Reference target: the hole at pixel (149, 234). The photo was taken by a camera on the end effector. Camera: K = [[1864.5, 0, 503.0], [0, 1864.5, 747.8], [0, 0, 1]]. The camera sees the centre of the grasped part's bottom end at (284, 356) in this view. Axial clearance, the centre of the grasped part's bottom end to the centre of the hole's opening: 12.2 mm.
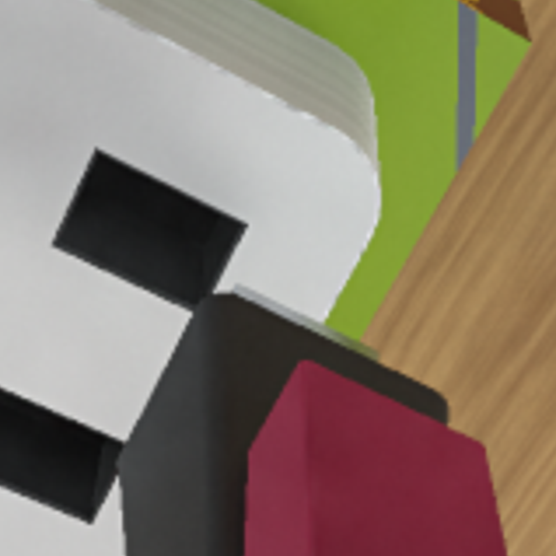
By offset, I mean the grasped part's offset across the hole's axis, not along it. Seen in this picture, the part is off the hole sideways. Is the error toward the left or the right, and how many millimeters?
Toward the right, 11.8 mm

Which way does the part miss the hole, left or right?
right

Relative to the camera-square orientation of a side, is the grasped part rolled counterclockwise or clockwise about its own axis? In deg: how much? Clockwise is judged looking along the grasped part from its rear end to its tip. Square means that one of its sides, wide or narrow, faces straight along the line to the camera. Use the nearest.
Clockwise, 25°

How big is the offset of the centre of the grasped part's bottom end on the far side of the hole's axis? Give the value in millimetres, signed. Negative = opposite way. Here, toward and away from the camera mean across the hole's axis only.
3.5

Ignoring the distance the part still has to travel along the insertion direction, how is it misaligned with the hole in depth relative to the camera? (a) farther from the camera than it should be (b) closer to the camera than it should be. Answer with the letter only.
a

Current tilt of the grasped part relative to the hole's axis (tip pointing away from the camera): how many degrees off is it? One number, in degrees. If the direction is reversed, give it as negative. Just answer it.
0

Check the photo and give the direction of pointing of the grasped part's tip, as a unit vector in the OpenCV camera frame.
[-0.08, -0.63, 0.77]

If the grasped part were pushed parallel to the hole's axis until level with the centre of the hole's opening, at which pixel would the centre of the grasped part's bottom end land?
(286, 290)

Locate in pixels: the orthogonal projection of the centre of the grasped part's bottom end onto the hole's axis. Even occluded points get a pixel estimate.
(139, 299)
